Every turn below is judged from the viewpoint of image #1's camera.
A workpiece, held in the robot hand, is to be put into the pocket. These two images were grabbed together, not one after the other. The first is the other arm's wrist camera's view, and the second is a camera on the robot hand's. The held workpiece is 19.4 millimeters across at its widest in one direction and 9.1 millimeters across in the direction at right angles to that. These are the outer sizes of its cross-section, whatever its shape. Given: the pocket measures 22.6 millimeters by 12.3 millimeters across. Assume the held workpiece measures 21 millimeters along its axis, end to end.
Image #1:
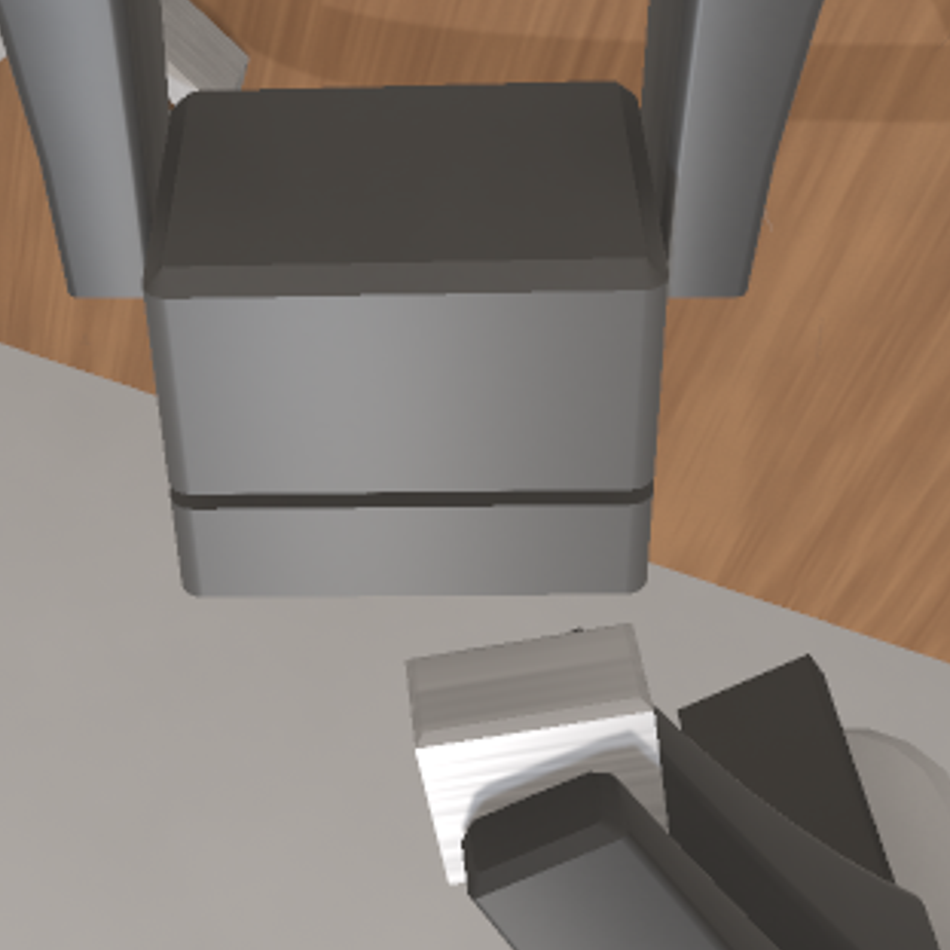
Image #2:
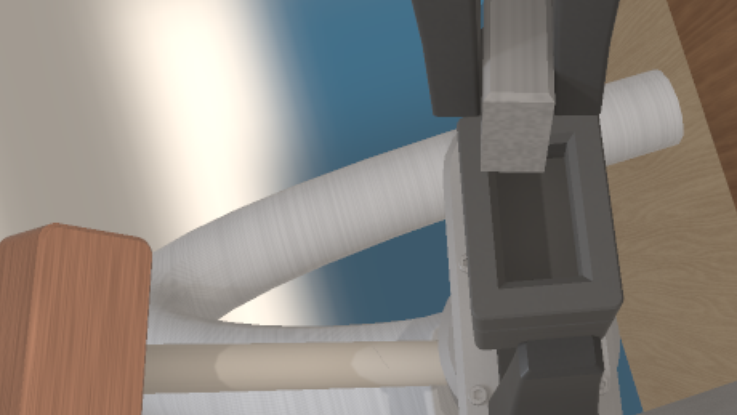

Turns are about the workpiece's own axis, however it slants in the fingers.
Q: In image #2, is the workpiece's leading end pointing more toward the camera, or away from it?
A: Away
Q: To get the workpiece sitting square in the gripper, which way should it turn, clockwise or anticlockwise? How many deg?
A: 0.0°
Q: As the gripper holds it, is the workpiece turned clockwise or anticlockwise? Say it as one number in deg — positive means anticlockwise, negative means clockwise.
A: 0.0
